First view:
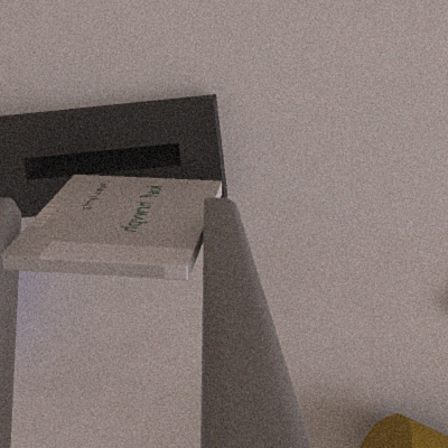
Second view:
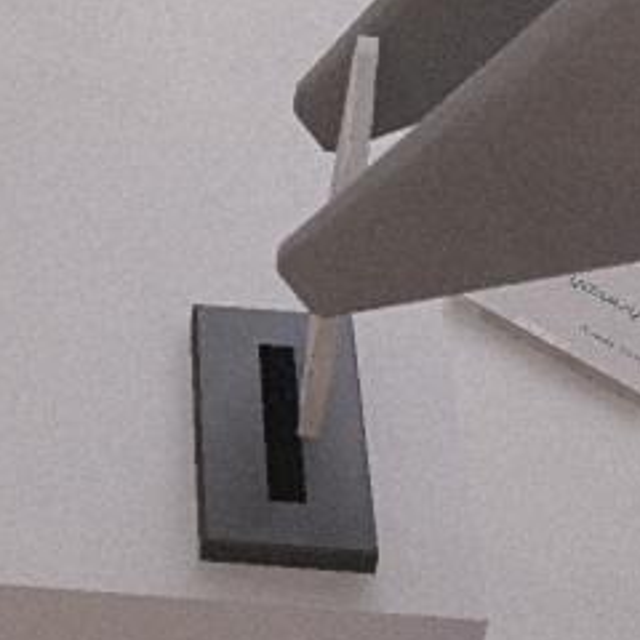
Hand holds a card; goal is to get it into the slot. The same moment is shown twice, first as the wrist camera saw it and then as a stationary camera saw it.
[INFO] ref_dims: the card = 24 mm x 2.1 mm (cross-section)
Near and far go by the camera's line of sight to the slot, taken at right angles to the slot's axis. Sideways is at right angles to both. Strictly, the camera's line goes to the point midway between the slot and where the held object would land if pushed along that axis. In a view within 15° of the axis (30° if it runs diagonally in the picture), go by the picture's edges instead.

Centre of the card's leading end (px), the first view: [147, 183]
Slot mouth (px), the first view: [102, 161]
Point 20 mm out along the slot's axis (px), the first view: [79, 207]
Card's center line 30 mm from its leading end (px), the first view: [97, 261]
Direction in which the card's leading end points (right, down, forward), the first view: [0.13, -0.36, 0.92]
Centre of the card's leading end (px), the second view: [315, 357]
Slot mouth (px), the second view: [281, 421]
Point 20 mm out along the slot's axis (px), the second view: [311, 261]
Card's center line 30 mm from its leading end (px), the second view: [358, 128]
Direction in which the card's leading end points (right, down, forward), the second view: [-0.01, 0.67, 0.74]
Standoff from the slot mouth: 3 mm
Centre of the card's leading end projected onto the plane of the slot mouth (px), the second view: [311, 379]
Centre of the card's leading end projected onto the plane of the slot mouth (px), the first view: [149, 177]

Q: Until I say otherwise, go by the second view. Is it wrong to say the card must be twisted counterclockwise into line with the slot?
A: No

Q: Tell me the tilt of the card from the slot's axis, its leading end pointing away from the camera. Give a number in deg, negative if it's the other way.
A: 6

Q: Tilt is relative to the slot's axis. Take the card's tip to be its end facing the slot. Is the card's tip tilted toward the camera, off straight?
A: No.

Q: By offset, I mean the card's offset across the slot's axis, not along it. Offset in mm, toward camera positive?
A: -8 mm
